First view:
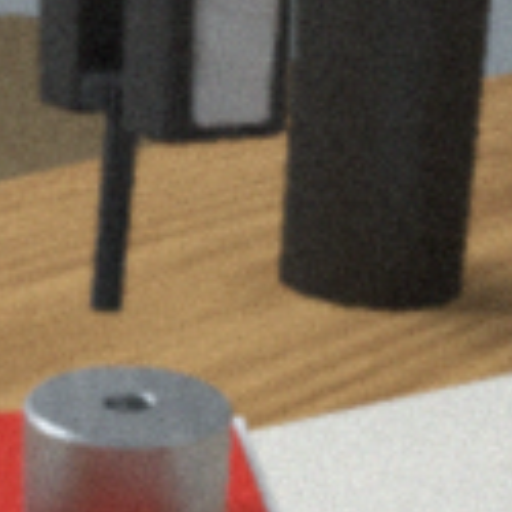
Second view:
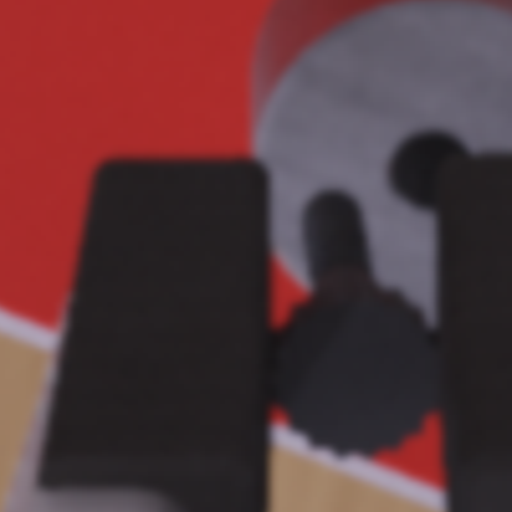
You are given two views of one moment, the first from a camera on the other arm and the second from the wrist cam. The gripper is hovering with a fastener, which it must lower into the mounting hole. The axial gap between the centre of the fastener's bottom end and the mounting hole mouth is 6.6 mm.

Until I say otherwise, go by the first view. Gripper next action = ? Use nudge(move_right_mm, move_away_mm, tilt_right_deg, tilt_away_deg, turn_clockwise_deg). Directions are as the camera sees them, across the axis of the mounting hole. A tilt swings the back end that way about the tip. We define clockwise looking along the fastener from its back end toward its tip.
nudge(2.1, -4.7, -3, 0, 0)
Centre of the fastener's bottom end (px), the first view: (105, 308)
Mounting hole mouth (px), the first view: (128, 401)
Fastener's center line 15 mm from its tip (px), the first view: (121, 137)
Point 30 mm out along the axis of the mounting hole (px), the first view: (140, 46)
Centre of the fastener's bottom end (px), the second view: (332, 217)
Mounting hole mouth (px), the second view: (433, 173)
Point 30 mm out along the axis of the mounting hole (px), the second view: (473, 449)
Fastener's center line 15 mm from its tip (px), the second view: (350, 336)
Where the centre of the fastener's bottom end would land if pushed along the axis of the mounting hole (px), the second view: (328, 164)
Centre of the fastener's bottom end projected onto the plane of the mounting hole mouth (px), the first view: (103, 380)
